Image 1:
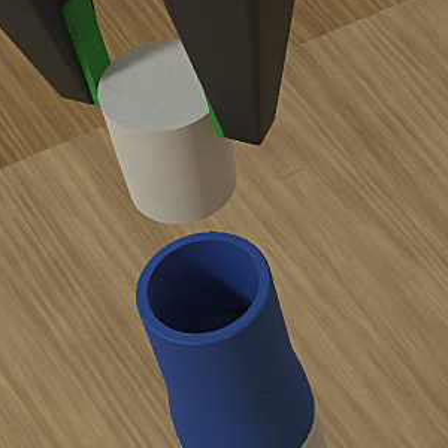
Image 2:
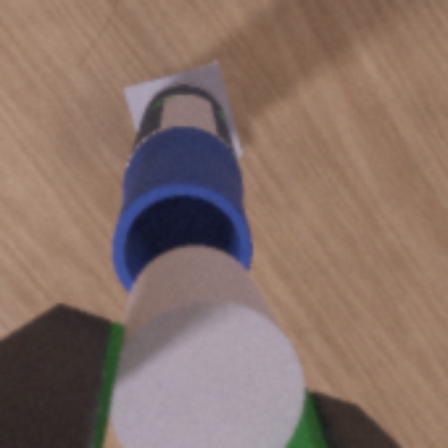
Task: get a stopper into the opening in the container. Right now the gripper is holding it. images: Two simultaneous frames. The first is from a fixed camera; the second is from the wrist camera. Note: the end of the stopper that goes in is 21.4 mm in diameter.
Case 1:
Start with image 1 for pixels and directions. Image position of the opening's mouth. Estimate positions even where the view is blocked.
[202, 285]
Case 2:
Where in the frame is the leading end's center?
[183, 183]
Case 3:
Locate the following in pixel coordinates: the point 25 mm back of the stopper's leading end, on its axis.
[162, 87]
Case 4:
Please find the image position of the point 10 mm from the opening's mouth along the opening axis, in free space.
[192, 255]
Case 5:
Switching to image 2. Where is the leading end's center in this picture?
[194, 310]
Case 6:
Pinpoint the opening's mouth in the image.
[182, 251]
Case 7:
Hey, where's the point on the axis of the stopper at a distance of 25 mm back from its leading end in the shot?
[206, 392]
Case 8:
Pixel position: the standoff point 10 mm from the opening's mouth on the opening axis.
[182, 271]
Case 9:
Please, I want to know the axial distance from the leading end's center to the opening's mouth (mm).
29.6 mm
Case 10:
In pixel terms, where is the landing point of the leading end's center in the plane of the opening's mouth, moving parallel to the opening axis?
[192, 241]
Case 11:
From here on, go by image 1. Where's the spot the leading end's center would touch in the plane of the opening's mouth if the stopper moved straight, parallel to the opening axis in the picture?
[212, 277]
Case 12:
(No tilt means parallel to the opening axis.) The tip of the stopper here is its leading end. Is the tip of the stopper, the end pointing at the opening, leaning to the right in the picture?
No
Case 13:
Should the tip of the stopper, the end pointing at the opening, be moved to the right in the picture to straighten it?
Yes
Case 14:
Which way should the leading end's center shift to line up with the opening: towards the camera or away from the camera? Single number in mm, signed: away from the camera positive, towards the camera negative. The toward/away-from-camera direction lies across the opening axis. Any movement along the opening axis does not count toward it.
-1.3
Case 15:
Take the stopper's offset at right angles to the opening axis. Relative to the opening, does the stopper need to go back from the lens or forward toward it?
Forward toward the lens, 1.3 mm.
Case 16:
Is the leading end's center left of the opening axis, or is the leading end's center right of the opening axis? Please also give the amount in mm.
right, 2.4 mm
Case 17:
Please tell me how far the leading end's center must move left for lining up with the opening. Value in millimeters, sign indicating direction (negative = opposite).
+2.4
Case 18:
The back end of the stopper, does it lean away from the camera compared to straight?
Yes
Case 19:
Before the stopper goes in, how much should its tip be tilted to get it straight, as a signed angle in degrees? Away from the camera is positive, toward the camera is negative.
+2°
